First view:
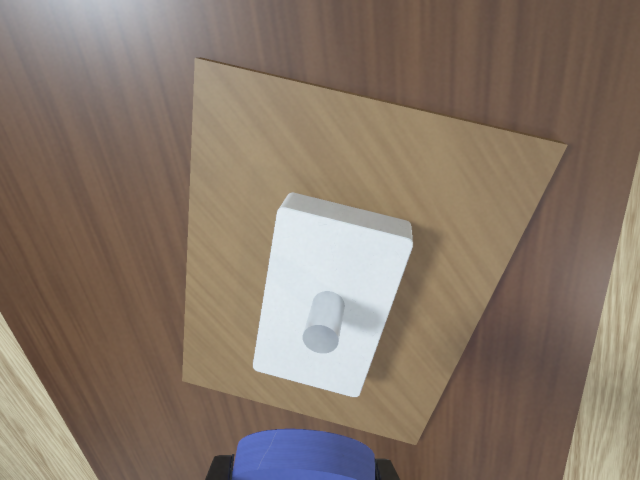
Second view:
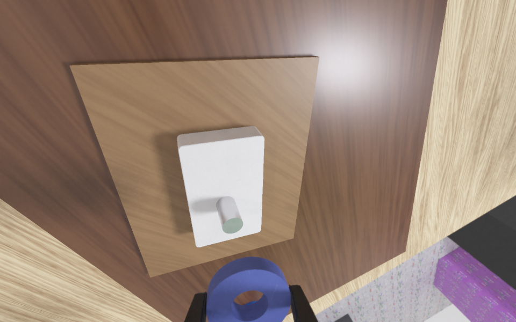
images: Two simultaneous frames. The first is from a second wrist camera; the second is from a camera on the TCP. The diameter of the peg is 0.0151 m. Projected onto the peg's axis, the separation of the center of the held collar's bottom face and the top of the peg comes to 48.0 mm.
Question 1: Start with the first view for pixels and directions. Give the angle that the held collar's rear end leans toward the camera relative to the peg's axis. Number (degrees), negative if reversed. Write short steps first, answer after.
If it were straight, the held collar would be seen about 56° from end-on
It's seen about 74° from end-on
Its rear end leans 74 - 56 = 18° away from the camera, so its leading end points toward the camera
Answer: -18
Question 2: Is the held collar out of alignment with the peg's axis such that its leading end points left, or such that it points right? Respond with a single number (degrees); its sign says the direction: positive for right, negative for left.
-8
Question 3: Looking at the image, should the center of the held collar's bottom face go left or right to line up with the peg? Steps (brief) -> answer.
Leading end at (305, 452), peg at (320, 339)
Gap along the axis ≈ 48.0 mm
Pushed straight on, it lands at (327, 345)
Its miss has a component of 8.5 px right
Scale that way ≈ 2.43 px/mm
Offset = 8.5 / 2.43 = 3.5 mm
Answer: left
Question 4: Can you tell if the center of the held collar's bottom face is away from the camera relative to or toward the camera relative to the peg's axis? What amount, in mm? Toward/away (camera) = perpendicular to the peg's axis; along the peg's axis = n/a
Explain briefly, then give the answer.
The first view: leading end at (305, 452), peg at (320, 339)
The second view: leading end at (247, 290), peg at (232, 226)
Let g be the gap along the axis, d the offset away from the first view's camera, and s the offset to the right in the first view
s ≈ 3.5 mm
In the first view it looks 33.8 mm out along the axis: 0.67 g + 0.74 d - 0.01 s = 33.8
In the second view it looks 34.0 mm out along the axis: 0.74 g - 0.66 d - 0.09 s = 34.0
Solving: g = 48.2 mm, d = 2.1 mm
Answer: away, 2.1 mm
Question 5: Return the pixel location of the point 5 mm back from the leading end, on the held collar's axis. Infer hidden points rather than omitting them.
(304, 471)
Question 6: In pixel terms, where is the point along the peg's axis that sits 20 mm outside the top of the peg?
(311, 376)
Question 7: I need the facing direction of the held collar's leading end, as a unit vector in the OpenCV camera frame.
[0.06, -0.72, 0.69]
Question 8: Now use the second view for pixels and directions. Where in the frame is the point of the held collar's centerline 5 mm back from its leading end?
(248, 298)
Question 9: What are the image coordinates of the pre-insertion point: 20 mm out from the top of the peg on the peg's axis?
(240, 248)
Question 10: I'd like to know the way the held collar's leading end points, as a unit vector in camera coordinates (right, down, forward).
[-0.17, -0.25, 0.95]
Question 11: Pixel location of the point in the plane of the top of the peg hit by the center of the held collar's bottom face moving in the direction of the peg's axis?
(227, 225)
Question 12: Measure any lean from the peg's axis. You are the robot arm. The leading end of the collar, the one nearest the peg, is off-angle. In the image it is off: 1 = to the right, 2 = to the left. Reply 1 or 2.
1
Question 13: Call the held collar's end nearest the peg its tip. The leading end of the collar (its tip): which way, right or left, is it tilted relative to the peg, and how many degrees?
Right, 6°
